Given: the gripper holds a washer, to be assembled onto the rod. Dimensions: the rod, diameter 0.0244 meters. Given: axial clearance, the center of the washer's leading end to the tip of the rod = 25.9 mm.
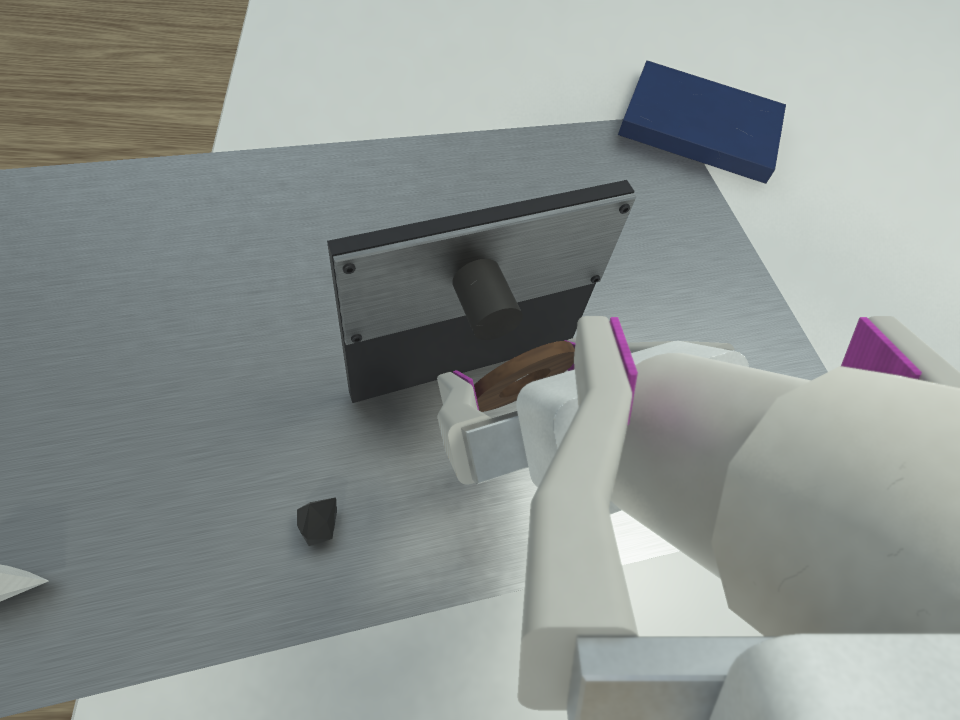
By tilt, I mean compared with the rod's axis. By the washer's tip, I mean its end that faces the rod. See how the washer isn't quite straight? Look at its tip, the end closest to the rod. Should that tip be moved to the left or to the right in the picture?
Right
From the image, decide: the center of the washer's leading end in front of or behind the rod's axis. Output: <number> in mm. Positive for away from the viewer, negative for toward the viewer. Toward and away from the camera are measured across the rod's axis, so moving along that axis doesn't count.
1
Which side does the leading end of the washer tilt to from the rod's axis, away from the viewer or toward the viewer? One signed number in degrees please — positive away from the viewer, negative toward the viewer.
-11
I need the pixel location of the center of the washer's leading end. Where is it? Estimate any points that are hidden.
(519,372)
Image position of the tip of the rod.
(498,324)
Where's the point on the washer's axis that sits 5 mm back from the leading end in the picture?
(524,381)
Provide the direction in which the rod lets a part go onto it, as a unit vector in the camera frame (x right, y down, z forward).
[-0.35, -0.82, 0.45]
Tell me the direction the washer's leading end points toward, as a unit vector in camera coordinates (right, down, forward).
[-0.44, -0.85, 0.28]
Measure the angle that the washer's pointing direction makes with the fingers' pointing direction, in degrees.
59°
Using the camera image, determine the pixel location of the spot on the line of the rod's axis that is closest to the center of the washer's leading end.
(519,370)
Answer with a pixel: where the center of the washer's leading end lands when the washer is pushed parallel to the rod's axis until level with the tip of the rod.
(498,326)
